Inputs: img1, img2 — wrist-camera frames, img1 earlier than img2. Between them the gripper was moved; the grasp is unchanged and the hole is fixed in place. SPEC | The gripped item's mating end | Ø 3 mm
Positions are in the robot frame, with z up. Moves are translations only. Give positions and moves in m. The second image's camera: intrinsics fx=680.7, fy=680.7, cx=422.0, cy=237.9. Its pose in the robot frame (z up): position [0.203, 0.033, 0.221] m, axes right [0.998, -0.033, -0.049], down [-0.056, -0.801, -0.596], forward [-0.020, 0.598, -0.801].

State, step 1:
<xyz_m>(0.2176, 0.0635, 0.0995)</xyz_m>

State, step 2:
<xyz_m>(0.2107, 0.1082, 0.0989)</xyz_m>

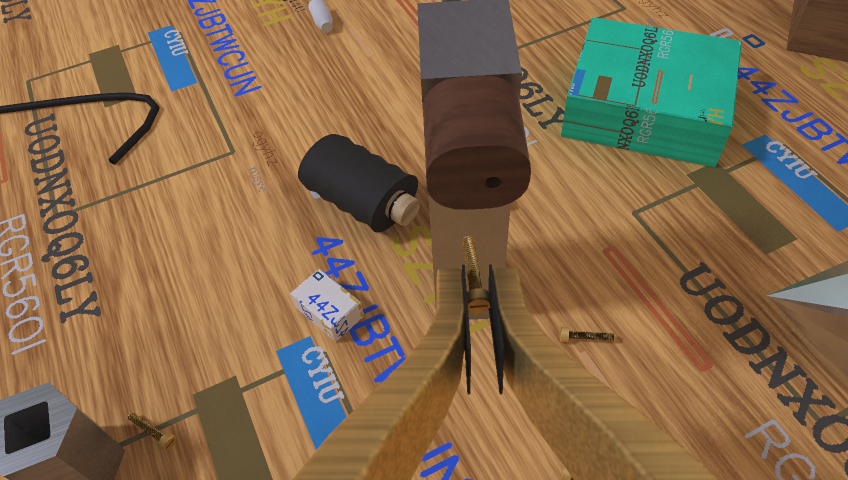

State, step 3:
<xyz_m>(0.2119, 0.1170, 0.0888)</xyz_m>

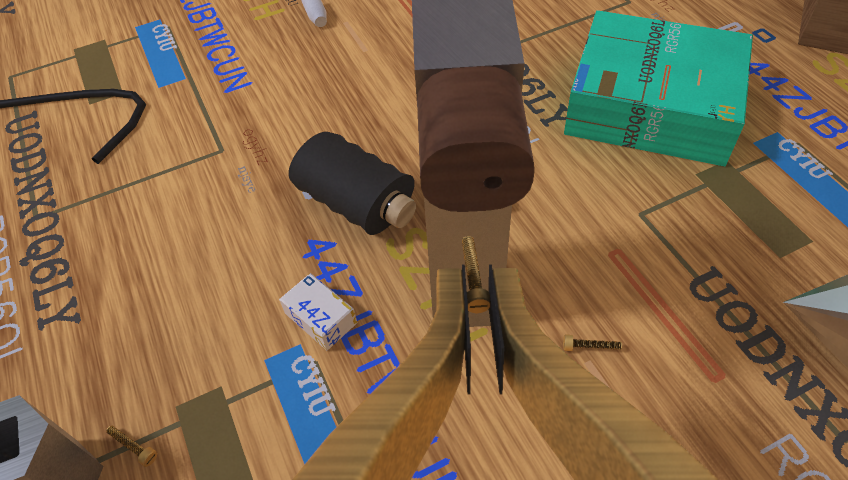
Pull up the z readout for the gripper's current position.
0.0888
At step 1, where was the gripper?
(0.2176, 0.0635, 0.0995)
